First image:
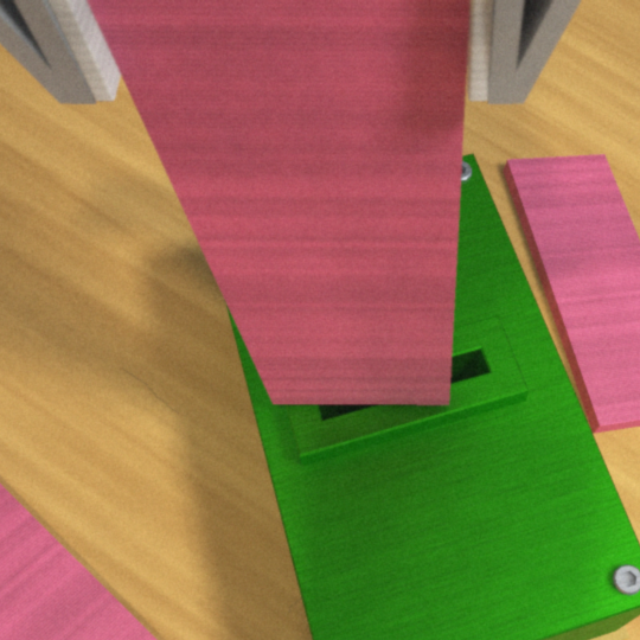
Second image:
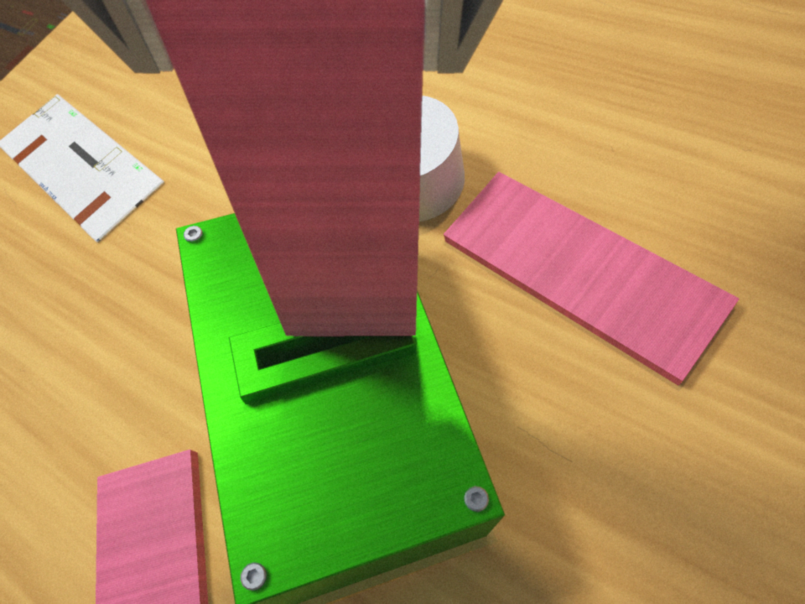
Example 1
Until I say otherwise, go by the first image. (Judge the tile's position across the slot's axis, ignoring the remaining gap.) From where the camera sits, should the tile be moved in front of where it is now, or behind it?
behind
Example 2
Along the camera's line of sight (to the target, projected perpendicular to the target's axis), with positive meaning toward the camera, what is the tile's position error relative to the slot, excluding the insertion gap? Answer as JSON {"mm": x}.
{"mm": 2.0}
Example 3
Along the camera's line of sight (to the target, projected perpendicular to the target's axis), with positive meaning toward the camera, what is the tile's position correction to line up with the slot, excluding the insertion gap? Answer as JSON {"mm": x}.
{"mm": -2.0}
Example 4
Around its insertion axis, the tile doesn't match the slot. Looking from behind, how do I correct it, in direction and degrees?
Counter-clockwise by 18°
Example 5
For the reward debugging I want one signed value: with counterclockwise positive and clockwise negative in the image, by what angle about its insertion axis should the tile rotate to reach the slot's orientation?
18°
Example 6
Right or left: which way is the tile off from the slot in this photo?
It's off to the left.
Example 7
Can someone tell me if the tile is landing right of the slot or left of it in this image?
It's landing left of it.
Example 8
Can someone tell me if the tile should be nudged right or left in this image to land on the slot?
It should be nudged right.
